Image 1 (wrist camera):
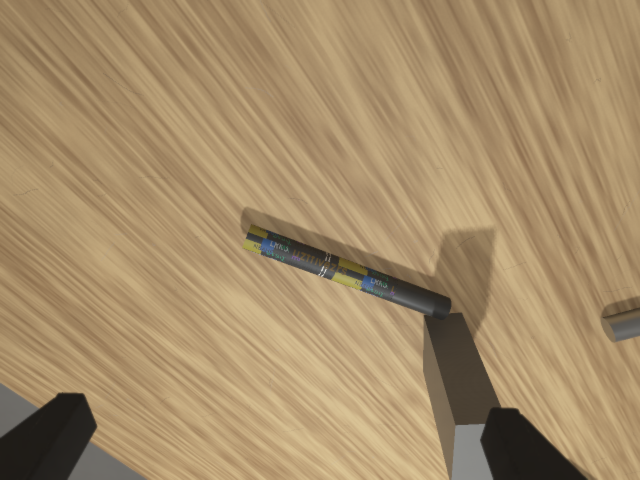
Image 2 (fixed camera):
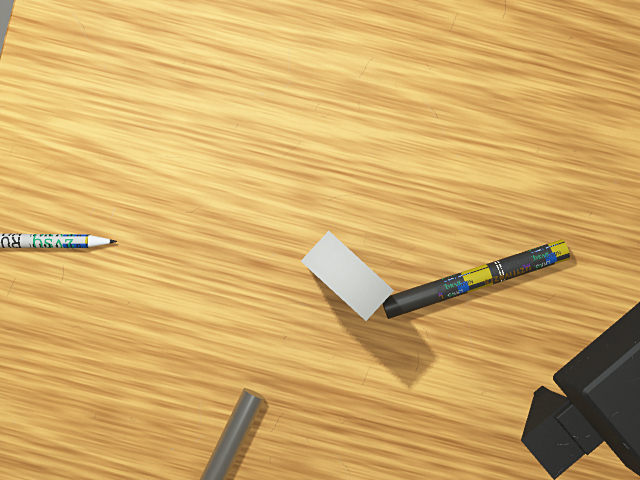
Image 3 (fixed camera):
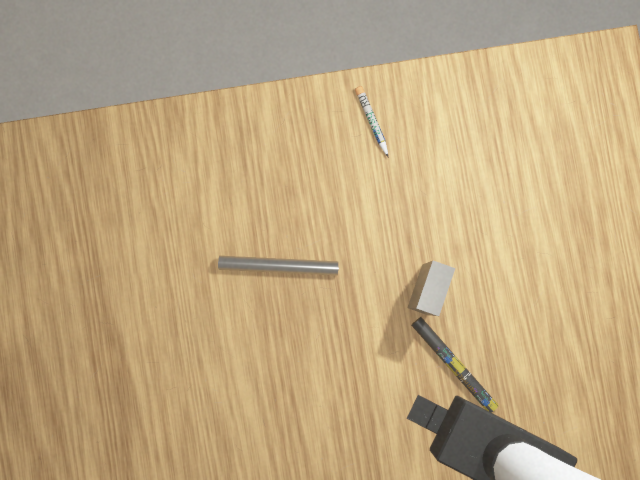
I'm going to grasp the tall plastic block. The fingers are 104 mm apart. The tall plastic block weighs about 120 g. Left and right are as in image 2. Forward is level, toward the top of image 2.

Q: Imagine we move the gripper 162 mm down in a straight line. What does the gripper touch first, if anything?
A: The table
